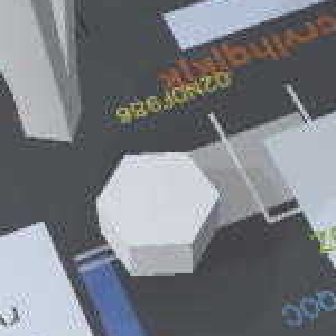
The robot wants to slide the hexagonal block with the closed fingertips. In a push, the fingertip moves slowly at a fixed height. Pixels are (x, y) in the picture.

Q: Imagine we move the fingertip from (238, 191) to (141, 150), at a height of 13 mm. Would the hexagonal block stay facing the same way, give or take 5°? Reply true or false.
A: false
